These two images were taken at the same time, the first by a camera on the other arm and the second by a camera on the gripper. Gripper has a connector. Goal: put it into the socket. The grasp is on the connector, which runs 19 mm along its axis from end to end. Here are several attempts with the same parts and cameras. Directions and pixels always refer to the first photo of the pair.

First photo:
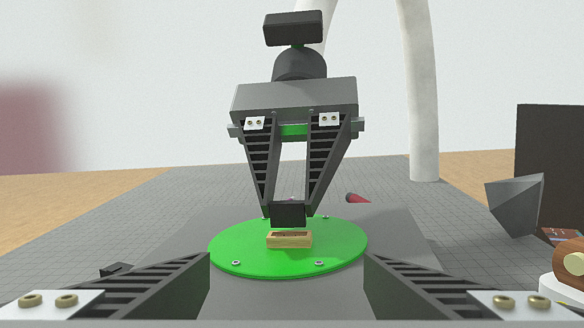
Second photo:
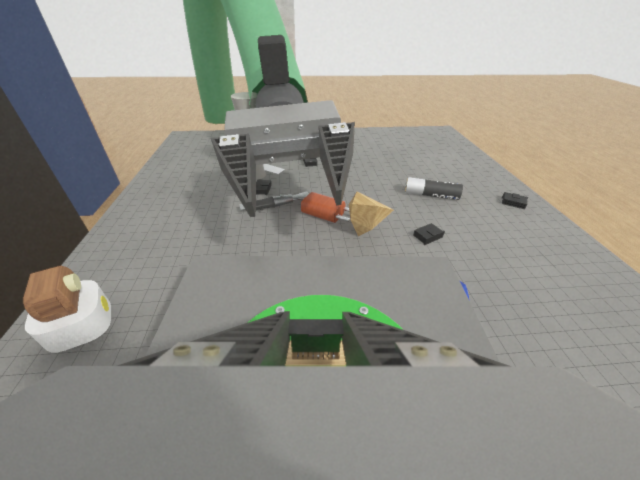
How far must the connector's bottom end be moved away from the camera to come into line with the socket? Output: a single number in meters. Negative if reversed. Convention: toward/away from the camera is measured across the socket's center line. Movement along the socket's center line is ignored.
0.0000
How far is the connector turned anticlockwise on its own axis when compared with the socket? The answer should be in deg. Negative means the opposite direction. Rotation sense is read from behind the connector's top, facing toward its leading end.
0
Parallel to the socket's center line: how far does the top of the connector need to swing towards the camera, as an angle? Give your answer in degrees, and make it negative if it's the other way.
0
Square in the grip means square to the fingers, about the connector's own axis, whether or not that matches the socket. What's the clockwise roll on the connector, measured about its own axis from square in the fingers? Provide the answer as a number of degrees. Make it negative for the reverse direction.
0
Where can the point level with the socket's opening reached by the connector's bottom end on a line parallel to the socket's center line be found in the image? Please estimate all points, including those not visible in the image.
(289, 233)
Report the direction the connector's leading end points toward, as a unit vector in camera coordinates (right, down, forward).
[0.06, 0.98, 0.17]
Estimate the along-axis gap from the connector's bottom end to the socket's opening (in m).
0.0064

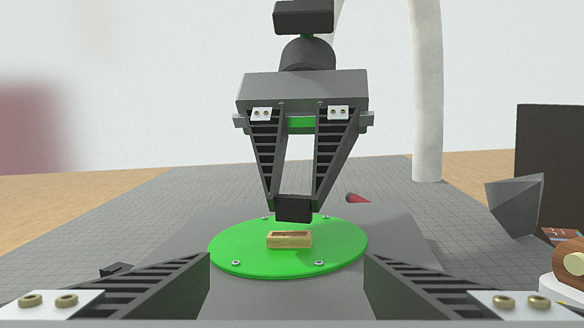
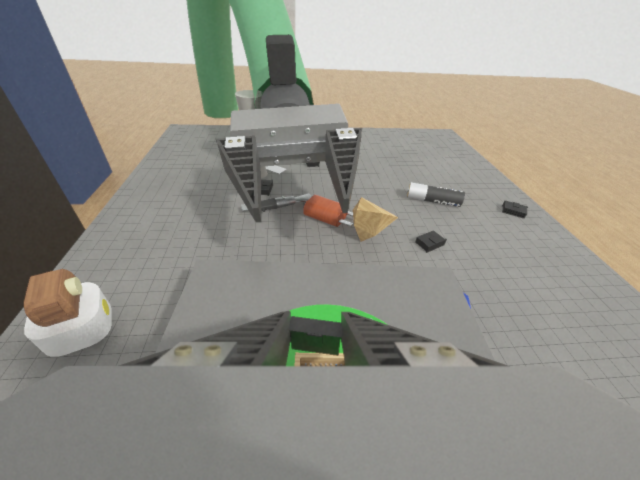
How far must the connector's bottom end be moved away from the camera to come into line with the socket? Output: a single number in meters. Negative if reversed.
0.0059
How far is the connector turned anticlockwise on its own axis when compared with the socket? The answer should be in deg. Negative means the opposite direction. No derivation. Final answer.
-9
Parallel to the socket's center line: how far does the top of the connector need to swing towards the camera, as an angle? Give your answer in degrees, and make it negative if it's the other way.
-1
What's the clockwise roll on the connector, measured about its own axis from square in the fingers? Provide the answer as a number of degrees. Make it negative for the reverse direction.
9
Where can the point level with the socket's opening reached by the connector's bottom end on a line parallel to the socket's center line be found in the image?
(294, 236)
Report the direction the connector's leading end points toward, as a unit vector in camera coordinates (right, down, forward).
[0.03, 0.98, 0.20]
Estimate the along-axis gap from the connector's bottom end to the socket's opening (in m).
0.0122
